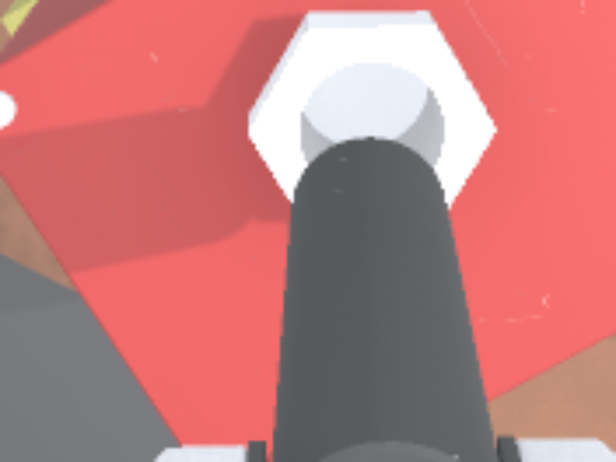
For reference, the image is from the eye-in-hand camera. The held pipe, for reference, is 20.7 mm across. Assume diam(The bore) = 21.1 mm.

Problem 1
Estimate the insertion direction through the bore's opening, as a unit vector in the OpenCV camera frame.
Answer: [0.00, -0.22, 0.98]
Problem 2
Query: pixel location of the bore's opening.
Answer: (372, 132)
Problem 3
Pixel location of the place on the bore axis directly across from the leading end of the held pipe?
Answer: (380, 174)
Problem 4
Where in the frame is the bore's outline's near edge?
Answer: (359, 62)
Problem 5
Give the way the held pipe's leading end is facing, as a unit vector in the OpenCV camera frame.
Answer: [0.03, -0.23, 0.97]
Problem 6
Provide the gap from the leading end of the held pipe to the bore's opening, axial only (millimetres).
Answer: 19.7 mm
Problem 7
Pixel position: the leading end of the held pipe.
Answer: (368, 211)
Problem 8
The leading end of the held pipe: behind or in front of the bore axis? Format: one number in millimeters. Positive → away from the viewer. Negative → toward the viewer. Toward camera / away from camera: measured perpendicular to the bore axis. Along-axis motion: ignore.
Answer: 4.8
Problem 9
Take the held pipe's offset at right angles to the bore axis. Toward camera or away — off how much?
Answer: 4.8 mm away from the camera.
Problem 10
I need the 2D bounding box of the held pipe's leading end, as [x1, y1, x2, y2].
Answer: [291, 137, 447, 284]
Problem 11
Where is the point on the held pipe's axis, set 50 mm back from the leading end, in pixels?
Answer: (379, 379)
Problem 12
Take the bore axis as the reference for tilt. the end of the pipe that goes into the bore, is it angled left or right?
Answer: right
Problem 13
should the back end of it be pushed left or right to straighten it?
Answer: right
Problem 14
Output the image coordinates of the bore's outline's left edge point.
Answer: (300, 144)
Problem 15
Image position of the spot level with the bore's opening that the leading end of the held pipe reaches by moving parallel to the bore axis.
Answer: (361, 166)
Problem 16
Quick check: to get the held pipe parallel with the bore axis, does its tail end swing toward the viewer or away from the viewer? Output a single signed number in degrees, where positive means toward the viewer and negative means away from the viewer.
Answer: 0
